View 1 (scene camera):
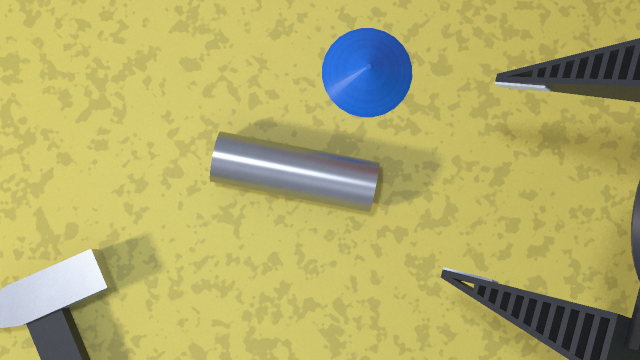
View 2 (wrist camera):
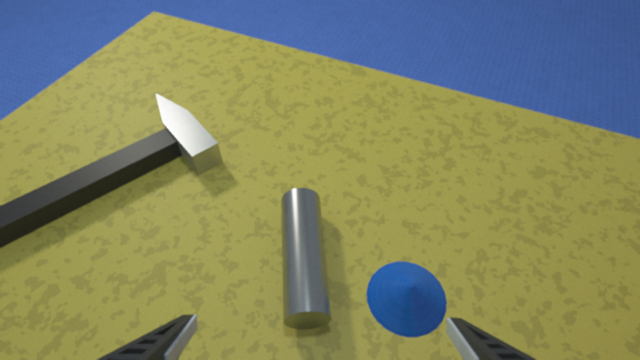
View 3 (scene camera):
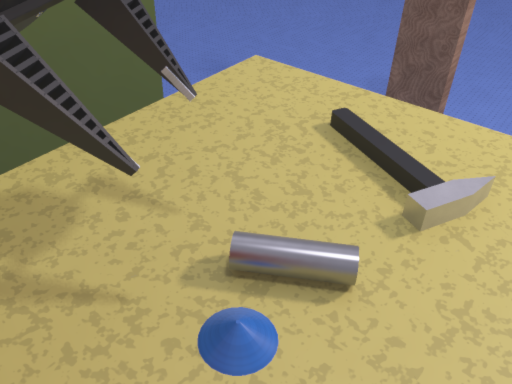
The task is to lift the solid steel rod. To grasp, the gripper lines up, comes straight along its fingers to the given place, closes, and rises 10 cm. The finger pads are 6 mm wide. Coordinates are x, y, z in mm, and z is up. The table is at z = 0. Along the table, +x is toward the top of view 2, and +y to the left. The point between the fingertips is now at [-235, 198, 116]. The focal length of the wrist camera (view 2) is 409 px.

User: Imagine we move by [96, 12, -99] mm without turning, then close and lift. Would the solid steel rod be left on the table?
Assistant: No

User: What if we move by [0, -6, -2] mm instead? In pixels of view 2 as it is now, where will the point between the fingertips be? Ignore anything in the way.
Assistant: [339, 324]

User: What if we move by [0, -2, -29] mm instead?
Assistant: [325, 349]
